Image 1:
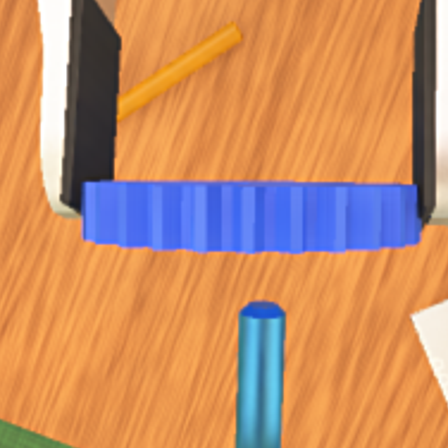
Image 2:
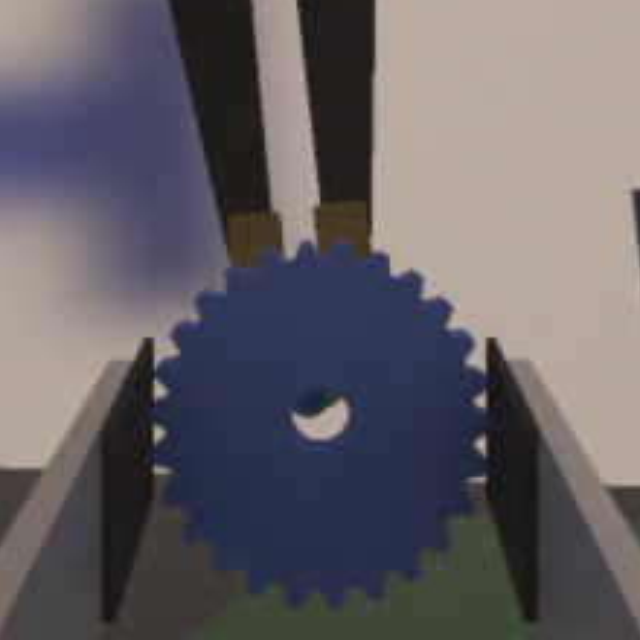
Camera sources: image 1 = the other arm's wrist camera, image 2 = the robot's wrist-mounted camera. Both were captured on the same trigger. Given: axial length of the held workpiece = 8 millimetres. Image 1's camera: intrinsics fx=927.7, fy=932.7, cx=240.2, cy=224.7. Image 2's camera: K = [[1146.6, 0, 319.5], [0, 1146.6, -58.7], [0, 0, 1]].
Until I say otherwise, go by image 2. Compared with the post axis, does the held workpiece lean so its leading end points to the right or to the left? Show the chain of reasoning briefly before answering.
Leading end at [320, 409]
10 mm back along its center line: [320, 423]
If it were straight, that would be at [318, 415]
The difference has a component of 2.3 px to the right
At about 7.41 px/mm, that's 2.3 / 7.41 = 0.3 mm
Its rear end leans asin(0.3 / 10) = 2° that way, so its leading end points to the left
So: left

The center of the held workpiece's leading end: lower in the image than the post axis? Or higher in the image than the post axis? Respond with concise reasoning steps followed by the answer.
Leading end at [320, 409], post at [308, 394]
Gap along the axis ≈ 9.2 mm
Pushed straight on, it lands at [322, 404]
Its miss has a component of 9.6 px toward the bottom of the picture
Scale that way ≈ 7.11 px/mm
Offset = 9.6 / 7.11 = 1.4 mm
So: lower

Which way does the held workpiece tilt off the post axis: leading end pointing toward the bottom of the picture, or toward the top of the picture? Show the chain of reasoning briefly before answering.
Leading end at [320, 409]
10 mm back along its center line: [320, 423]
If it were straight, that would be at [318, 415]
The difference has a component of 7.8 px toward the bottom of the picture
At about 8.01 px/mm, that's 7.8 / 8.01 = 1.0 mm
Its rear end leans asin(1.0 / 10) = 6° that way, so its leading end points toward the top of the picture
So: up
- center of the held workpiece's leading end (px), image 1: [250, 238]
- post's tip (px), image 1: [262, 304]
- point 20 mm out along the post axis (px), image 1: [267, 163]
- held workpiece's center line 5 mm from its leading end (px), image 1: [251, 202]
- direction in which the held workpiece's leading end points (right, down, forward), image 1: [-0.01, 1.00, 0.06]
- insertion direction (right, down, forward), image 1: [-0.03, 0.99, 0.16]
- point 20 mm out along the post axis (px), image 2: [302, 405]
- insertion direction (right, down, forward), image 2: [0.03, 0.31, 0.95]
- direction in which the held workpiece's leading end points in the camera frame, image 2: [0.00, 0.21, 0.98]
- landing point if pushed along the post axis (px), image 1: [248, 301]
